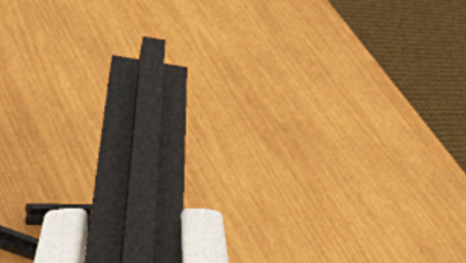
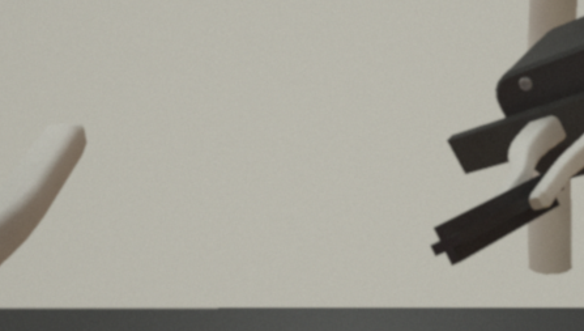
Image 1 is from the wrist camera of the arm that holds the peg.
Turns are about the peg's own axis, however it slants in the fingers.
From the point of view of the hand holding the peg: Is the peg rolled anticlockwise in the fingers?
No
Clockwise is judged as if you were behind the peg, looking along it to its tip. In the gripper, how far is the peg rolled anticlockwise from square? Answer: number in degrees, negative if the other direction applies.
-10
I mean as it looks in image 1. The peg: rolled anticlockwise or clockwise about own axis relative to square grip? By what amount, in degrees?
Clockwise, 10°
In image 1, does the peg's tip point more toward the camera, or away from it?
Away
